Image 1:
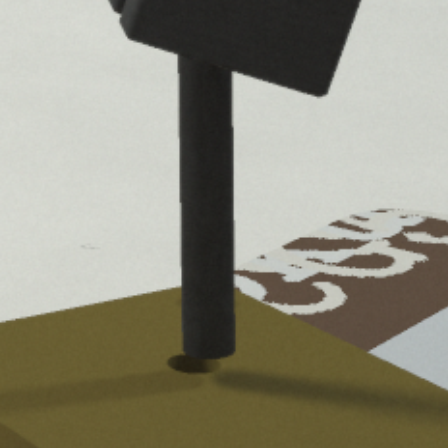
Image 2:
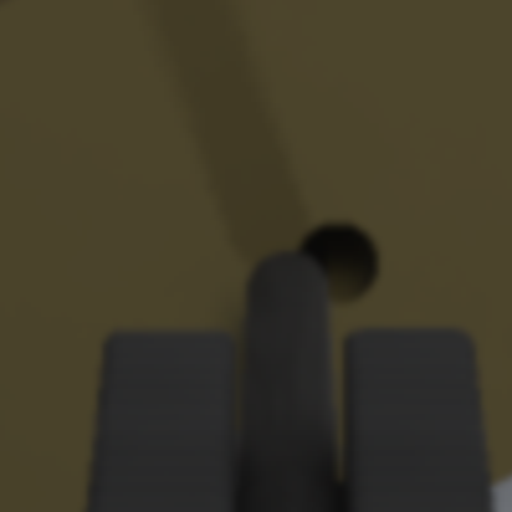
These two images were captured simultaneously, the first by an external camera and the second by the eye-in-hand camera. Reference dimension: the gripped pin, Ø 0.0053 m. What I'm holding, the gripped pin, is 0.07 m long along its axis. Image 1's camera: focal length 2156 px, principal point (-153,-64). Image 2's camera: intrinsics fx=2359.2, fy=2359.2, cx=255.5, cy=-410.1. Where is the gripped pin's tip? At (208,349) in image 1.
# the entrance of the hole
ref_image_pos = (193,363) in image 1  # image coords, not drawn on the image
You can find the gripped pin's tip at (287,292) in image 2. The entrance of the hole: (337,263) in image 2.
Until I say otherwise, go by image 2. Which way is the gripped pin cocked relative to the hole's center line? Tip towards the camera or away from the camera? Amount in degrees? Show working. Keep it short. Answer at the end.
Tip at (287,292)
30 mm back along its center line: (289,467)
If it were straight, that would be at (288,490)
The difference has a component of 22.9 px towards the camera
At about 19.08 px/mm, that's 22.9 / 19.08 = 1.2 mm
Its back end leans asin(1.2 / 30) = 2° that way, so its tip points away from the camera
Answer: away, 2°
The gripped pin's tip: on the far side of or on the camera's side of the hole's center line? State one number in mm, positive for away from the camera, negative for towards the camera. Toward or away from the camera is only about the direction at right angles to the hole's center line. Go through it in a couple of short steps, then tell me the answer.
Image 2: tip at (287,292), hole at (337,263)
Image 1: tip at (208,349), hole at (193,363)
Let g be the gap along the axis, d the offset away from image 2's camera, and s the offset to the right in image 2
s ≈ -3.3 mm
In image 2 it looks 1.6 mm out along the axis: 0.32 g + 0.95 d + 0.03 s = 1.6
In image 1 it looks 1.5 mm out along the axis: 0.93 g + 0.07 d + 0.36 s = 1.5
Solving: g = 2.8 mm, d = 0.8 mm
Answer: +0.8
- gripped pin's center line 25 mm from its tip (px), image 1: (205,110)
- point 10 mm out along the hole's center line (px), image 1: (196,270)
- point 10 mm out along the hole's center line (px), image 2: (341,317)
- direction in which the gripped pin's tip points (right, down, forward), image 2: [0.01, 0.00, 1.00]
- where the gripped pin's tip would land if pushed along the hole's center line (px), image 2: (286,277)
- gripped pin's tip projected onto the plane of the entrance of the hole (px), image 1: (208,375)
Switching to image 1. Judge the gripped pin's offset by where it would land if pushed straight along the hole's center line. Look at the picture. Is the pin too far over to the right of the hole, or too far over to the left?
right
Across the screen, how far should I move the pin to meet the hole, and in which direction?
1.5 mm to the left
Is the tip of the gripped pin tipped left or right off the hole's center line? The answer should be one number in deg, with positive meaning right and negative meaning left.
+2
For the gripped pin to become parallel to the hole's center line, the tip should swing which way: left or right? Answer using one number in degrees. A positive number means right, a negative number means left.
-2
